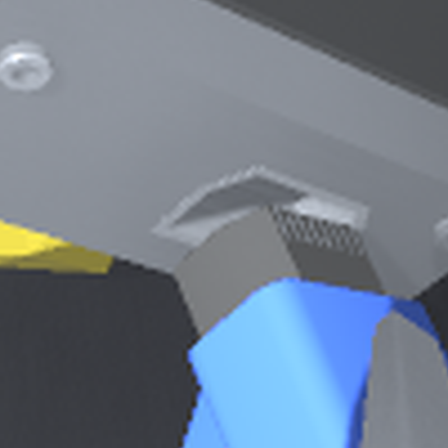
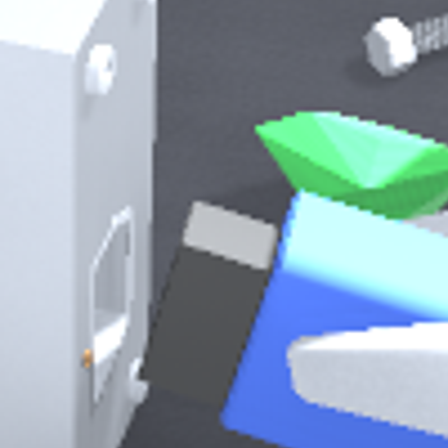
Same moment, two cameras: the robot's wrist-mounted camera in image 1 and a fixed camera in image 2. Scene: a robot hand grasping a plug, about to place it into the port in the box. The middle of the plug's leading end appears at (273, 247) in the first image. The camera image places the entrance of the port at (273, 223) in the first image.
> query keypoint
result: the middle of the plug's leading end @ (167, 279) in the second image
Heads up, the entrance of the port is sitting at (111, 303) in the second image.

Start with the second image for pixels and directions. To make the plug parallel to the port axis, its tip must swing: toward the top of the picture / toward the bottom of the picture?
Down
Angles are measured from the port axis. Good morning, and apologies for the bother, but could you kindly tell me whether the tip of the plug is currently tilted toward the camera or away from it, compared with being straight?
Toward
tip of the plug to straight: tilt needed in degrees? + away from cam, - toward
+12°
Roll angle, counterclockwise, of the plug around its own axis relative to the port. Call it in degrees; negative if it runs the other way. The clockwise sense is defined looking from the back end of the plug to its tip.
-5
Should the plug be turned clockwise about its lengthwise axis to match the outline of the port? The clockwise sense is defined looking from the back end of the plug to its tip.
No
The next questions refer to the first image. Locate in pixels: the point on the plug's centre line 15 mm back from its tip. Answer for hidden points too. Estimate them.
(330, 374)
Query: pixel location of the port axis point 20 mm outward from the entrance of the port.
(304, 391)
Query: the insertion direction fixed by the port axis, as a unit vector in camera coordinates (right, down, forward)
[-0.17, -0.82, 0.54]
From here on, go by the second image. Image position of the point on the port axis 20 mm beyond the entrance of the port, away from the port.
(299, 345)
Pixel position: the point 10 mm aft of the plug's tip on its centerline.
(260, 309)
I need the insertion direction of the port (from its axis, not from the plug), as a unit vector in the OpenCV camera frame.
[-0.95, -0.19, 0.24]
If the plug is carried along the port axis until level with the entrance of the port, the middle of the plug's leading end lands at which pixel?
(118, 268)
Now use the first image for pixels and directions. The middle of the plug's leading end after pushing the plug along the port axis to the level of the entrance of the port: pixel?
(266, 204)
